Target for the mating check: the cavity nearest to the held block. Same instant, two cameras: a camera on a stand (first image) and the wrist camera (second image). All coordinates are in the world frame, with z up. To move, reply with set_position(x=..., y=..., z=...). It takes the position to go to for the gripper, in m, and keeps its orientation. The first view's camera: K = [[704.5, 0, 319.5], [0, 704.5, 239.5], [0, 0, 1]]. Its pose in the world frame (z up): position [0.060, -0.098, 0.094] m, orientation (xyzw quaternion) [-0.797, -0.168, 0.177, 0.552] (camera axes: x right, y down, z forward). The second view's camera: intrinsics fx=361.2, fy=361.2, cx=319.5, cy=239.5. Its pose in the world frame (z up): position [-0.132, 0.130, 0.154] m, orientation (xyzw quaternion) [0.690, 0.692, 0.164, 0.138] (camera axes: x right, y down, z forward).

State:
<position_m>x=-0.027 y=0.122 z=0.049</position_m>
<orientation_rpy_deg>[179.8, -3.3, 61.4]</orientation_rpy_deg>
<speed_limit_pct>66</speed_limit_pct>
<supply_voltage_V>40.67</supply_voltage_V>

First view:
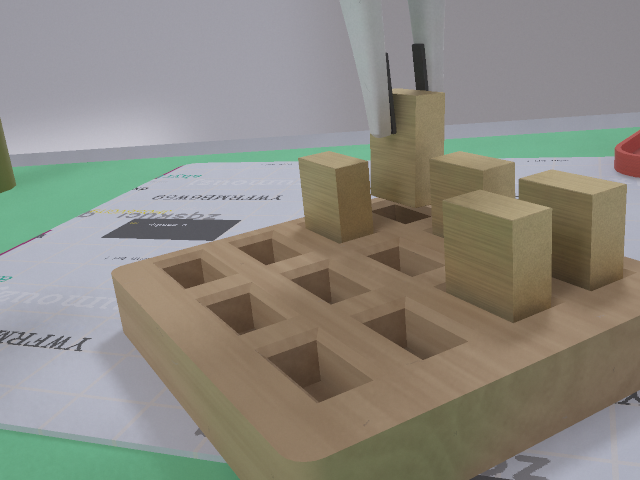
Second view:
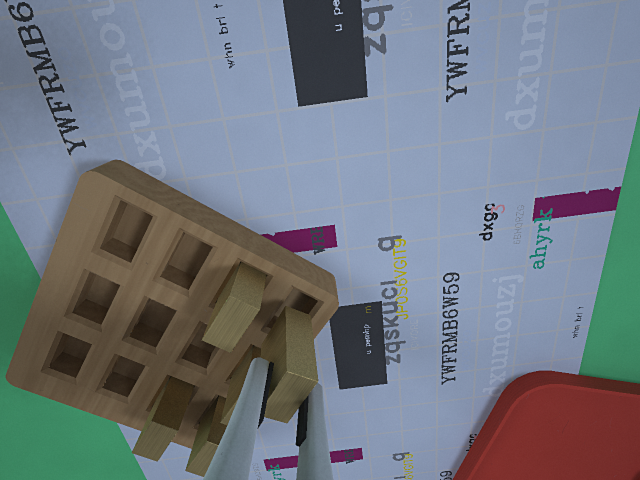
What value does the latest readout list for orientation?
[179.8, -3.3, 61.4]

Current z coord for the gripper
0.049 m
